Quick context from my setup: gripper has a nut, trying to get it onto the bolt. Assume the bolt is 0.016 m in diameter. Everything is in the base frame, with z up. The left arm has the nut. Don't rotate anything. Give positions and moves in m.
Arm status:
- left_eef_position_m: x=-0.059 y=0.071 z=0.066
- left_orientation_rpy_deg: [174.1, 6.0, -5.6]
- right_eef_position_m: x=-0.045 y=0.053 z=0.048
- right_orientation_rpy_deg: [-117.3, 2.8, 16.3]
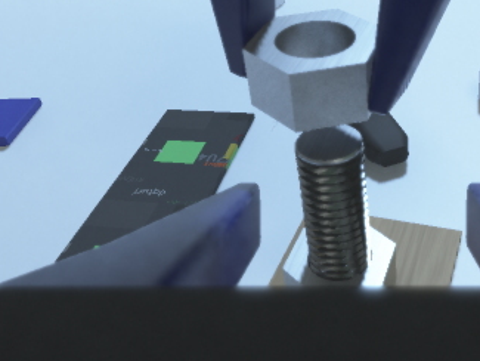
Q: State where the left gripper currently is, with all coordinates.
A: x=-0.059 y=0.071 z=0.066
